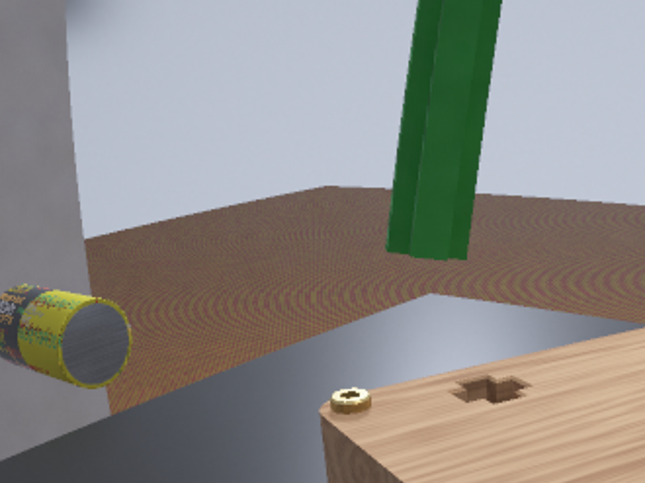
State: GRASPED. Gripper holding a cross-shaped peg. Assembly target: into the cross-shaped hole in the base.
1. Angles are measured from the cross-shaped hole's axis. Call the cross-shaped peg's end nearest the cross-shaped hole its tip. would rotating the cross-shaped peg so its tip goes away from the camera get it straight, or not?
yes
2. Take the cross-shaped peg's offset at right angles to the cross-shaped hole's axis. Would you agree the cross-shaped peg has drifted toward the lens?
Yes
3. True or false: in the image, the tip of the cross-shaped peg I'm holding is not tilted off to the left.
False
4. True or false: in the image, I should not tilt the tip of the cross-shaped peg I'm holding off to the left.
True
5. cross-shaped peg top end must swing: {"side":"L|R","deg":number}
{"side":"L","deg":9}
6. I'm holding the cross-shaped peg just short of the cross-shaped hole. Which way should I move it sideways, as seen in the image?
Right.
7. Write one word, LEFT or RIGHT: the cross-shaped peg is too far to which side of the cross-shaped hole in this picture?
LEFT
